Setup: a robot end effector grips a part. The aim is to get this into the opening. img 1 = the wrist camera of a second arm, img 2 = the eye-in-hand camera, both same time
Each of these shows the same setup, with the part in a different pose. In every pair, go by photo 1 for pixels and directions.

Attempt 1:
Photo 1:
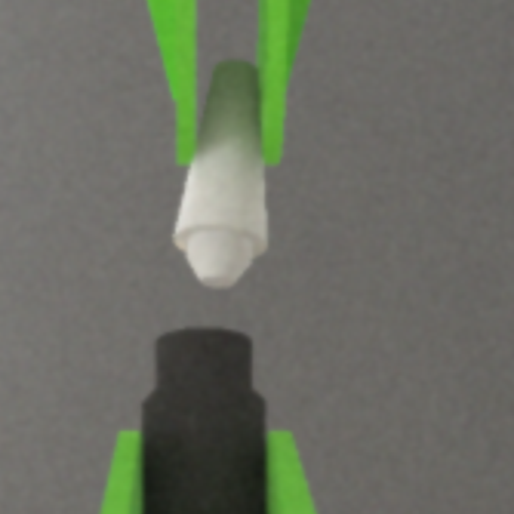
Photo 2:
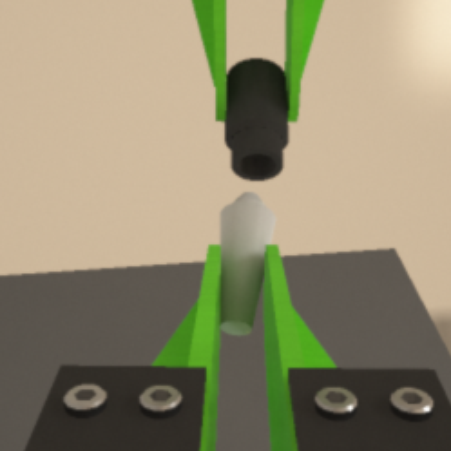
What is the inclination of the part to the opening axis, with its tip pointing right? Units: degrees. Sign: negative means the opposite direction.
-5
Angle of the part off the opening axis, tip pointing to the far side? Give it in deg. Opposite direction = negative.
0
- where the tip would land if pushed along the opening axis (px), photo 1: (217,344)
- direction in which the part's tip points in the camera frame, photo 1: [-0.09, 0.91, -0.40]

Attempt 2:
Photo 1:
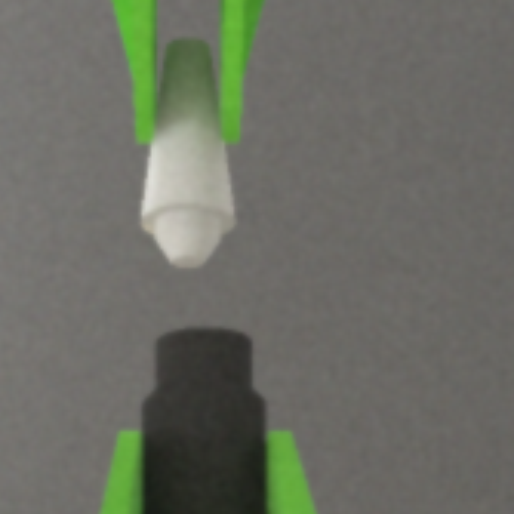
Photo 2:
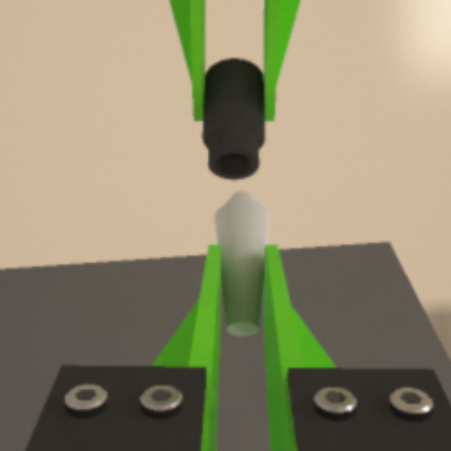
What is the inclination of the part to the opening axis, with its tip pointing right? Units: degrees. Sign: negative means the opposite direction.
0
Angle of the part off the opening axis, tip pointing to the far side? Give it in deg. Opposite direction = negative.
0
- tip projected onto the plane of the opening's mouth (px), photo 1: (188,338)
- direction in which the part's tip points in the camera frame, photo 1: [0.00, 0.92, -0.40]

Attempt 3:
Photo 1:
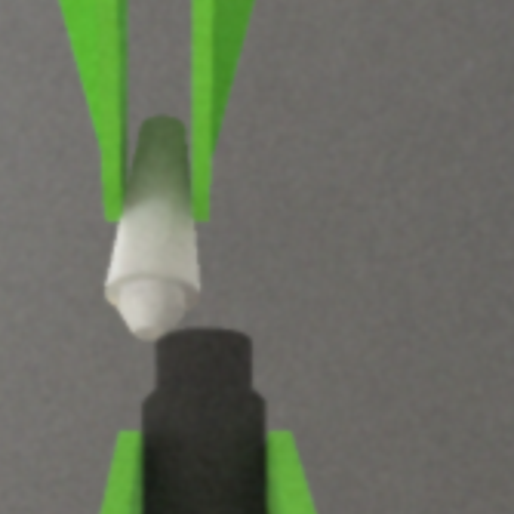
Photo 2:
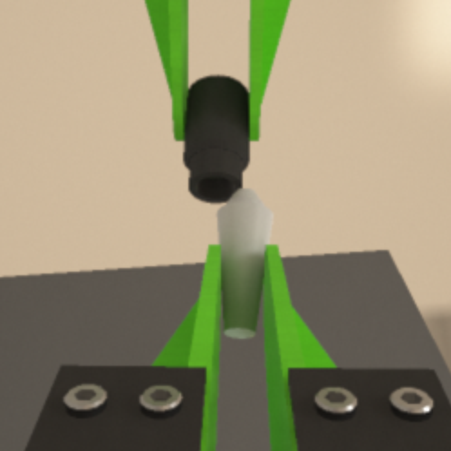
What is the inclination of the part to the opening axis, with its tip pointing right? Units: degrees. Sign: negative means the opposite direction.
-2
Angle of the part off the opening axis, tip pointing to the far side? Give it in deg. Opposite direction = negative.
-7
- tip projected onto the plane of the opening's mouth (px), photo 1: (150,342)
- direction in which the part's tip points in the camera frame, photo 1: [-0.04, 0.86, -0.51]
